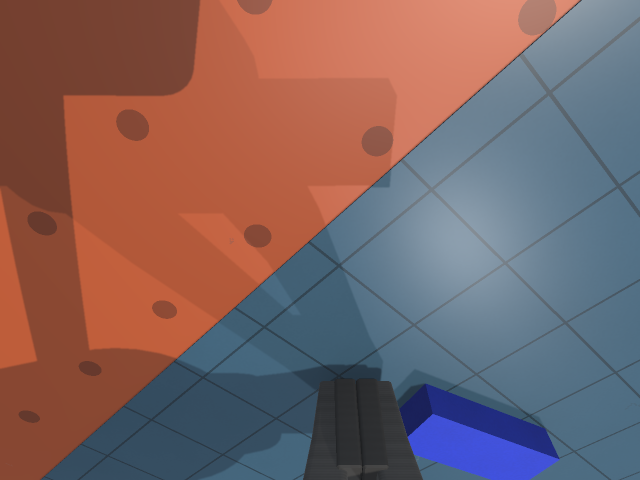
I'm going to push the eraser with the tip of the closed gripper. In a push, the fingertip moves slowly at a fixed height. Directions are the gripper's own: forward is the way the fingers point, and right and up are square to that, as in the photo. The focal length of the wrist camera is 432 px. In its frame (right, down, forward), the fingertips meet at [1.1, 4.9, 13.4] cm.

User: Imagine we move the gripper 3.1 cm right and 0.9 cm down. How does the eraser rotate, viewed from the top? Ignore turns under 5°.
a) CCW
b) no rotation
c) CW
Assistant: c

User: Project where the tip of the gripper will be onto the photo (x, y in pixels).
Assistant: [450, 415]

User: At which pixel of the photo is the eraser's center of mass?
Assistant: [473, 438]
